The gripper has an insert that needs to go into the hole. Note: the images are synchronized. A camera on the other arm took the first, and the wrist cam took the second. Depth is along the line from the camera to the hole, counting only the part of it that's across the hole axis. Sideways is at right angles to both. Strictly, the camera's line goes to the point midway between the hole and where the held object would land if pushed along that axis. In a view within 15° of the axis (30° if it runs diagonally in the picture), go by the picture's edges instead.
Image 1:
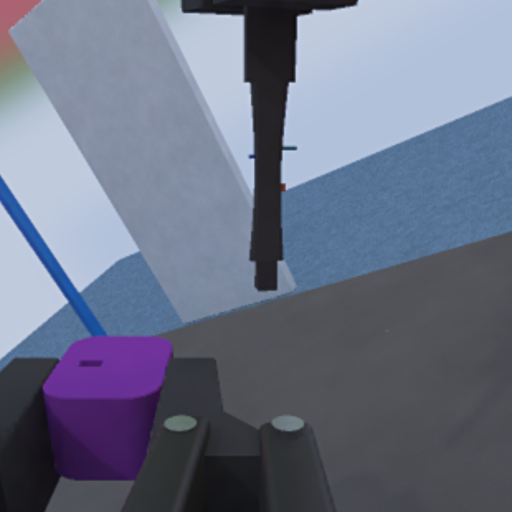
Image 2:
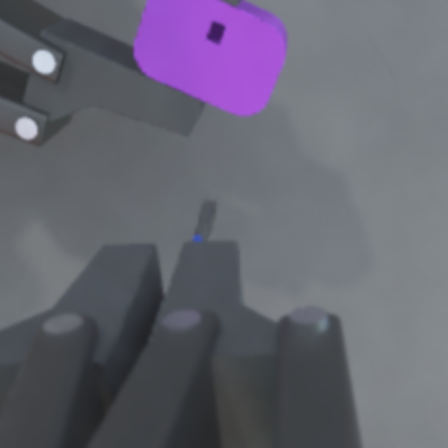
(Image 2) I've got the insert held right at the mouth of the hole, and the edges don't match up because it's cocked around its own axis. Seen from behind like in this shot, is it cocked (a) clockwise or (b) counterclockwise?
b

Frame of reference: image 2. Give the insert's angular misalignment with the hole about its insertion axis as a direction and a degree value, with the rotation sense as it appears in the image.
anticlockwise 13.4 deg

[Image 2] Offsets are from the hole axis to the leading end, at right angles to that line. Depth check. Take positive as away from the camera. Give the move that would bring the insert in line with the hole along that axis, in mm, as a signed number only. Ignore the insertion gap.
-31.8

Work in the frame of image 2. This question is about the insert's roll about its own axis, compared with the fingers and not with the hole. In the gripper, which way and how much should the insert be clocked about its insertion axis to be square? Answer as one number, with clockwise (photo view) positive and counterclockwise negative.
-12.7°
